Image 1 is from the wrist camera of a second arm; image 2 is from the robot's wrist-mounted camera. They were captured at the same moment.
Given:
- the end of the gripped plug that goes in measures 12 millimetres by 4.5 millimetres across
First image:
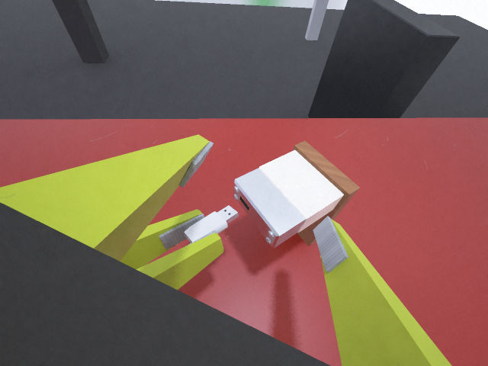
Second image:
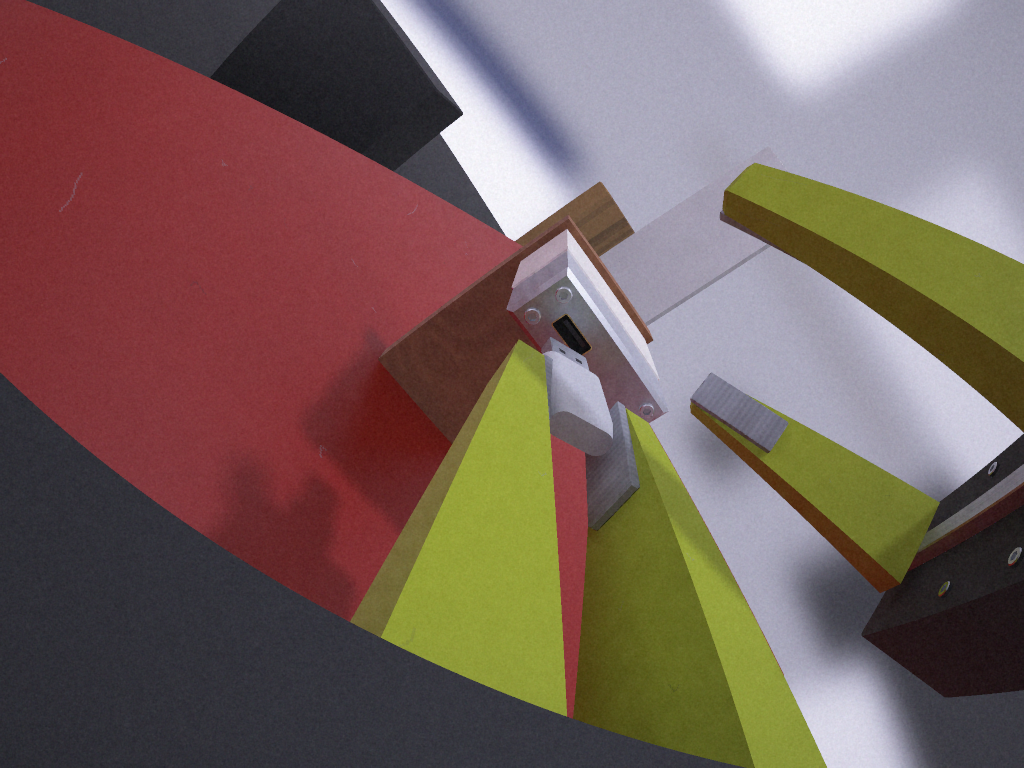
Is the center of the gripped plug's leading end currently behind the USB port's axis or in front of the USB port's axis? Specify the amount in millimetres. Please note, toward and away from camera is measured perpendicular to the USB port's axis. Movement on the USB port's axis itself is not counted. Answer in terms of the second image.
behind, 1.4 mm
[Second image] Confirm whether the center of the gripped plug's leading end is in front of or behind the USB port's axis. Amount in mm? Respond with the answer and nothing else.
behind, 1.4 mm
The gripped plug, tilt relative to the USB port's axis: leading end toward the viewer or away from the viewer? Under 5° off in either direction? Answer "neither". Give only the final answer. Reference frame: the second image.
neither
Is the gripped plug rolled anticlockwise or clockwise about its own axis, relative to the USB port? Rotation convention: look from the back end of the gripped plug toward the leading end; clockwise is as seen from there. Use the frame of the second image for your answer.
anticlockwise
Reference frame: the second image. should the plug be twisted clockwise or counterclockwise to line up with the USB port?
clockwise
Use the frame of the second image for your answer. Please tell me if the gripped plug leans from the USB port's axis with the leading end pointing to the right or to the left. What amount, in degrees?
left, 5°
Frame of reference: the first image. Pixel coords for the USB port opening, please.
(244, 203)
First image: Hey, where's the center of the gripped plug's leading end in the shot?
(233, 210)
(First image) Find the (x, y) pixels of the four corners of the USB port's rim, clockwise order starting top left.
(240, 195), (249, 207), (248, 211), (239, 199)
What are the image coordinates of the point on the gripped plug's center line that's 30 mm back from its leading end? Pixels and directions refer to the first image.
(200, 232)
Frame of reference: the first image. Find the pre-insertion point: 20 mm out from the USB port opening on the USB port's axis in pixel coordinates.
(222, 215)
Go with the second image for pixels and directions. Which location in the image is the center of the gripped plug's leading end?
(563, 353)
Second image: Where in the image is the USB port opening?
(572, 336)
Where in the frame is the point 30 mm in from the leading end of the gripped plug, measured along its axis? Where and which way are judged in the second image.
(575, 411)
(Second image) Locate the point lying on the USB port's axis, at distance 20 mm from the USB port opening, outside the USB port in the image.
(572, 363)
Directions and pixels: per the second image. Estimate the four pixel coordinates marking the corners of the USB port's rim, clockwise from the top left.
(551, 324), (566, 314), (591, 348), (577, 357)
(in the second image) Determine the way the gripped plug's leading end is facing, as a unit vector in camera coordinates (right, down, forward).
[-0.01, -0.48, 0.87]
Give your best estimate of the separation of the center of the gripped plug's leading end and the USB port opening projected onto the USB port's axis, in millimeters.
9.5 mm
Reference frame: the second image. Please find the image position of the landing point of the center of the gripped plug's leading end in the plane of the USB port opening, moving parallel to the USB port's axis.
(563, 340)
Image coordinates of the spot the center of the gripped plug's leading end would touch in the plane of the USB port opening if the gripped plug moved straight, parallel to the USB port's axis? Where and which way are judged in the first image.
(244, 205)
